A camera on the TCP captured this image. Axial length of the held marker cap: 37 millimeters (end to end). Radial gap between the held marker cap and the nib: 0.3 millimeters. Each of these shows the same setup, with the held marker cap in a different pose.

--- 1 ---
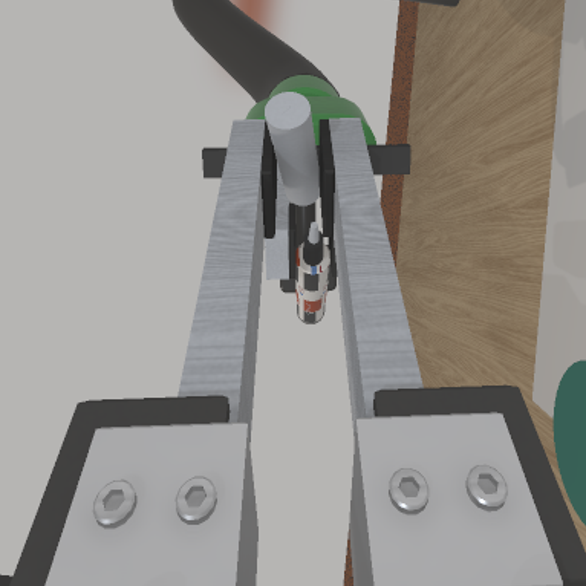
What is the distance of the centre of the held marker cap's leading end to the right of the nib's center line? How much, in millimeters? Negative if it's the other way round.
-3.3

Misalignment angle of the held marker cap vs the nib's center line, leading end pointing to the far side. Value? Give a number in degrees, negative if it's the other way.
0

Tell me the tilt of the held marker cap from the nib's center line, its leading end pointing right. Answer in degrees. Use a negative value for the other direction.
5

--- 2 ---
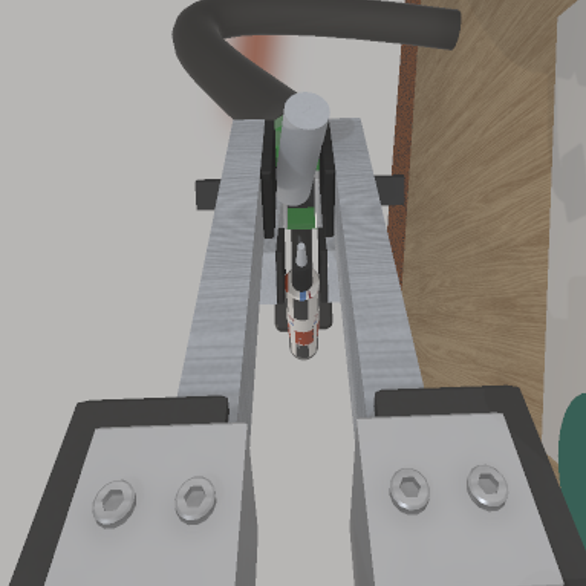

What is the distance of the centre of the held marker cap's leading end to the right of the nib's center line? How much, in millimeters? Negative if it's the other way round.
-2.0

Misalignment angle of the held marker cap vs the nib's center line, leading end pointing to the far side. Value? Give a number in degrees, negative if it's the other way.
5

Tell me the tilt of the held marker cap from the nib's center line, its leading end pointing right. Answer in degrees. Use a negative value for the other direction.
-6

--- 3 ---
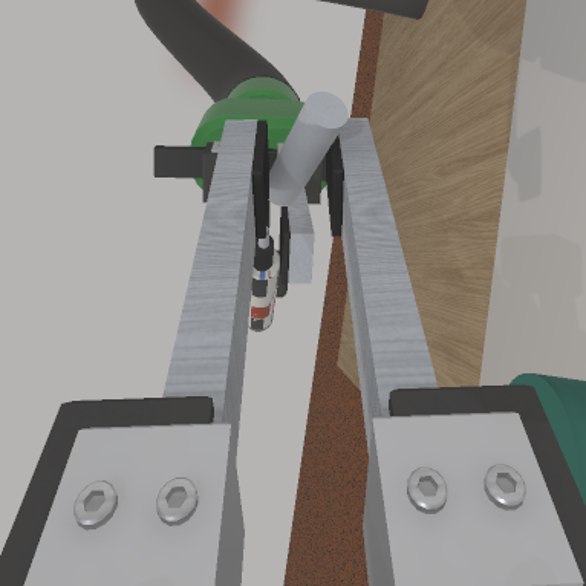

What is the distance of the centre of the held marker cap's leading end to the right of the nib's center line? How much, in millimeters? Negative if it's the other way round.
3.5

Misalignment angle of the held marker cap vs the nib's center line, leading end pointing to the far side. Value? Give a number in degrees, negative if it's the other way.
-2

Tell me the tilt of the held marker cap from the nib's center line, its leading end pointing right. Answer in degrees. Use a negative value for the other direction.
-12

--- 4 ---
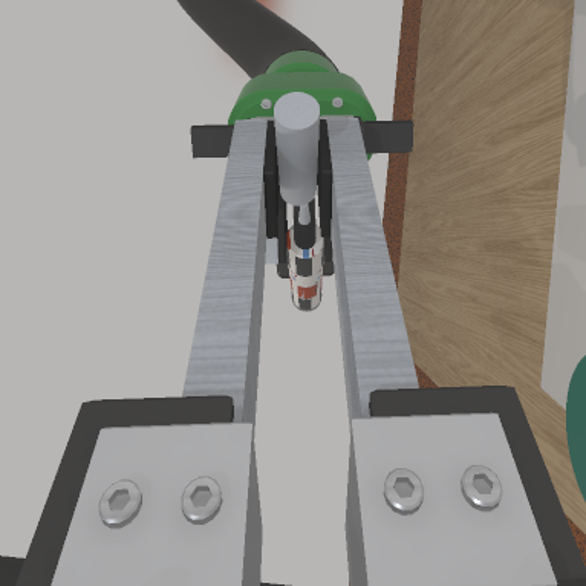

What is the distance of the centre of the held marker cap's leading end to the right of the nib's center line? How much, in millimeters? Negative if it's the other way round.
-1.5

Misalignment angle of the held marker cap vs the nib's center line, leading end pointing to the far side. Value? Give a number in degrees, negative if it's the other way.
-2

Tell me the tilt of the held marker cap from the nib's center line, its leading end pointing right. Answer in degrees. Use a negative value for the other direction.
-1

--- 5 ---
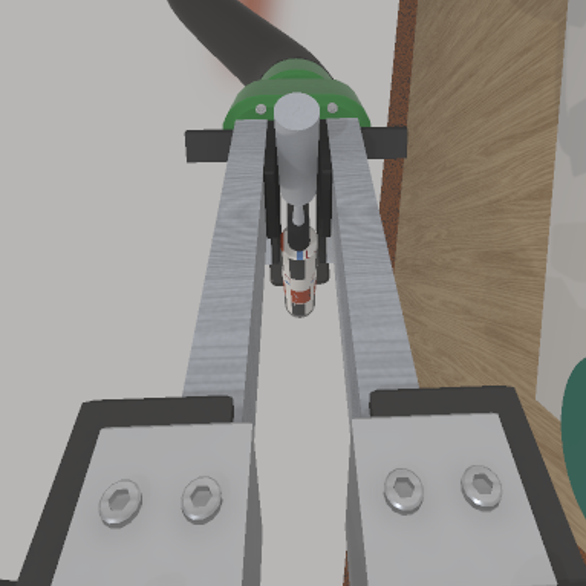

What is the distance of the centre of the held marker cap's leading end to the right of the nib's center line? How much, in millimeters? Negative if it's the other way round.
0.0

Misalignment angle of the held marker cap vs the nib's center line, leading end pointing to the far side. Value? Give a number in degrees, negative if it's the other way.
0

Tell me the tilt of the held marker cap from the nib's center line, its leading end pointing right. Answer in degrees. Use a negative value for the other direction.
0

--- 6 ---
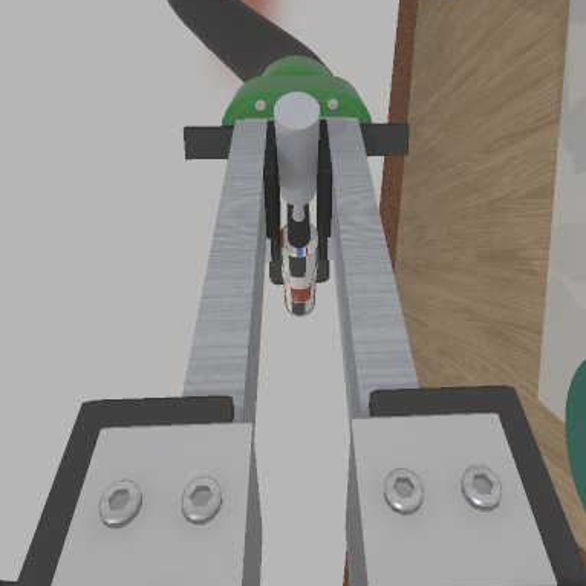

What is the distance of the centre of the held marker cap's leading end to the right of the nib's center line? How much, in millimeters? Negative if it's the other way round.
0.0

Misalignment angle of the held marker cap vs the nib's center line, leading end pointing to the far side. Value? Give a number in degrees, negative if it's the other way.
0

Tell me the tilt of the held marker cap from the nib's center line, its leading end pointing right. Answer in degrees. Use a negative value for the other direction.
0

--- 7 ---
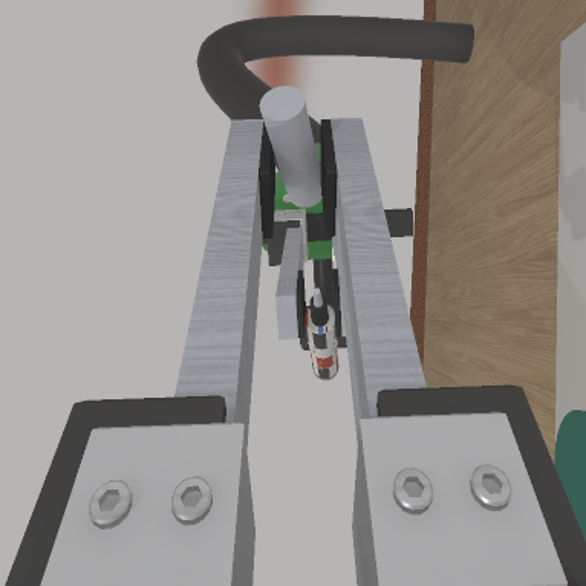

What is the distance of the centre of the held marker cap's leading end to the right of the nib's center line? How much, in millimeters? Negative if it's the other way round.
0.2

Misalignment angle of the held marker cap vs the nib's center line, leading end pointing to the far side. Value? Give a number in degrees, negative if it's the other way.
0

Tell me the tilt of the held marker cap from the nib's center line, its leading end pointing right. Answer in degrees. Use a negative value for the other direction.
5
